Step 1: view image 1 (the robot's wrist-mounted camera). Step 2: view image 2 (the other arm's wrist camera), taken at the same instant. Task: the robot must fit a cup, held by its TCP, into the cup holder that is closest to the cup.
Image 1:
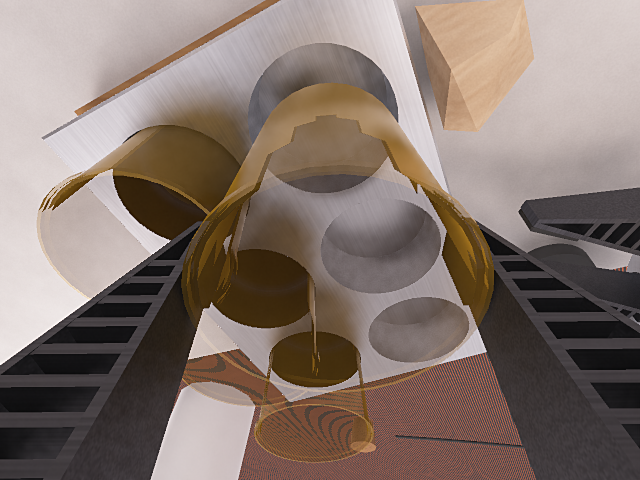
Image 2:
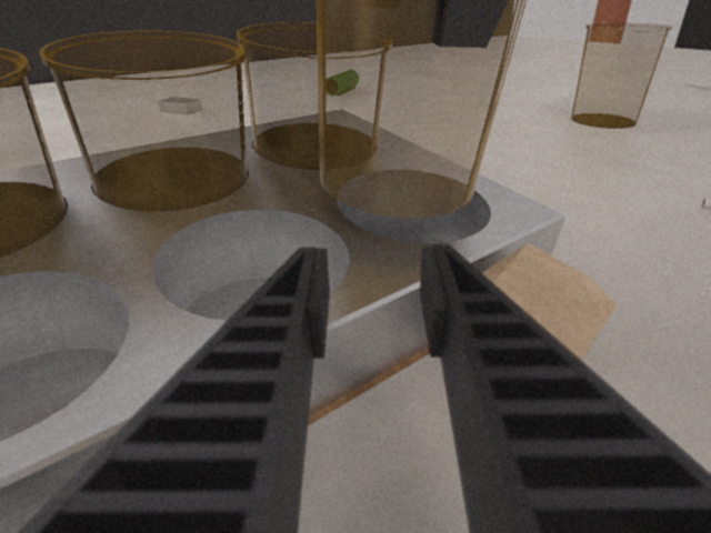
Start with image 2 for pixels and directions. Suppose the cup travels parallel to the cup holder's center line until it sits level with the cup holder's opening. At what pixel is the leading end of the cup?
(393, 206)

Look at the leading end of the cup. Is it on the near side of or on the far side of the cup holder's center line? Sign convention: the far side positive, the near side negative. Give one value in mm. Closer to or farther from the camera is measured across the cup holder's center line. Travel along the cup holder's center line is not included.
-5.5

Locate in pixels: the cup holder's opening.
(413, 201)

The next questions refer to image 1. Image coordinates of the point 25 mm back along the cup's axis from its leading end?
(331, 191)

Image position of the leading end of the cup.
(330, 159)

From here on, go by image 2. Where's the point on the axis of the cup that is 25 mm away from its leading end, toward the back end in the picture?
(405, 108)

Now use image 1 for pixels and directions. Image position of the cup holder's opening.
(323, 127)

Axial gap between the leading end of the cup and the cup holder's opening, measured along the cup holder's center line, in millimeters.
10.3 mm

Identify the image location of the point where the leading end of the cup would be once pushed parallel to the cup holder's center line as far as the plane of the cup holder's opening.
(329, 148)

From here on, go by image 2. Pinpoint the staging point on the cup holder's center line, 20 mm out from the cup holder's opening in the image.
(420, 150)

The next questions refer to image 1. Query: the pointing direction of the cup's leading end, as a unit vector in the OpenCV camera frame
[0.01, -0.58, 0.81]

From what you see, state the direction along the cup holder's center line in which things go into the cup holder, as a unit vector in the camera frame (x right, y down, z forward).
[0.00, -0.59, 0.81]

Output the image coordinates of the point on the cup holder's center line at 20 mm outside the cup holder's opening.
(323, 147)

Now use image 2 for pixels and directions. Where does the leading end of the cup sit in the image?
(396, 180)

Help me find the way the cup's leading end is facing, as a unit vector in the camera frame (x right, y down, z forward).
[-0.07, 0.80, 0.59]
